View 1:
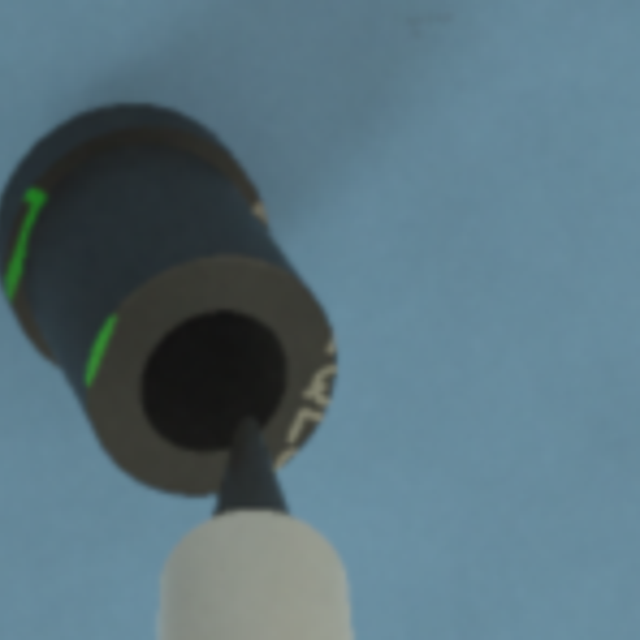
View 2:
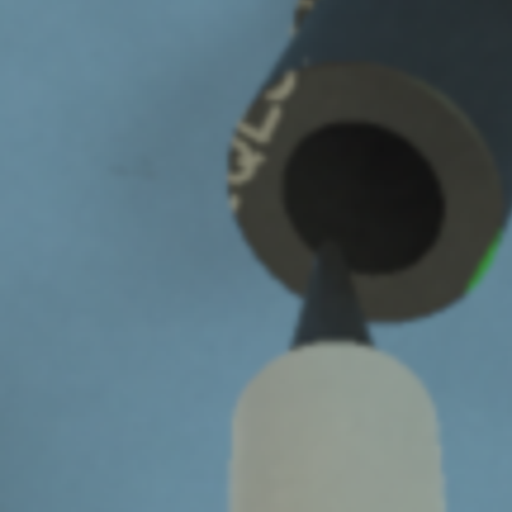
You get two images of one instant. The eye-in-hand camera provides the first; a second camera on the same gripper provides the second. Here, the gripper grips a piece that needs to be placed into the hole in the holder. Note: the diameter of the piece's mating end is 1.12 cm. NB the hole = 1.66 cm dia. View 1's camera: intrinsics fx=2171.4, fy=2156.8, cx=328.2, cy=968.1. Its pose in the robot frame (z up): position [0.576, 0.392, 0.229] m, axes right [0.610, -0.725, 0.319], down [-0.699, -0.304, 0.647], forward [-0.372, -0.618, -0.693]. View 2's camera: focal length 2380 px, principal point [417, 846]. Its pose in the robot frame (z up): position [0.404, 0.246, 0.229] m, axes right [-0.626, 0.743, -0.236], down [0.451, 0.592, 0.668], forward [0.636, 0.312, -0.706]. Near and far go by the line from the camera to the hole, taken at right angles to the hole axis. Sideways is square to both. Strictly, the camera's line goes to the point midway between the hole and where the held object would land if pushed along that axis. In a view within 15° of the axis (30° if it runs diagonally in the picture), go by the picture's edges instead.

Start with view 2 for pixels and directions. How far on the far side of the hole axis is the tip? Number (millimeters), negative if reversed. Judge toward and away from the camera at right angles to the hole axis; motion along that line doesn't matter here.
0
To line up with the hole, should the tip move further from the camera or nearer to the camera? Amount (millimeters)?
0 mm
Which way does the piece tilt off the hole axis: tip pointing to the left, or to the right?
Left
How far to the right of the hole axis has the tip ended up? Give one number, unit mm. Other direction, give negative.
-1
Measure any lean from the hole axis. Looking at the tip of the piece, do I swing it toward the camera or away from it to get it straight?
Toward
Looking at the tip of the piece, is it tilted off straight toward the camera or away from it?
Away
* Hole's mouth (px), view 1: [214, 383]
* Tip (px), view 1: [248, 427]
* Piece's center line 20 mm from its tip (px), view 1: [251, 529]
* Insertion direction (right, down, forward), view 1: [-0.32, -0.65, 0.69]
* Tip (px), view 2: [329, 250]
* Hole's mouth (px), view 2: [362, 200]
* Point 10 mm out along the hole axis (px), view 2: [336, 250]
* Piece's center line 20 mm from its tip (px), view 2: [332, 364]
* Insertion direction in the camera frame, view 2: [0.24, -0.67, 0.71]
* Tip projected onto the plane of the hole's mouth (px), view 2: [356, 199]
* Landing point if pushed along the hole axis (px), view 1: [220, 382]
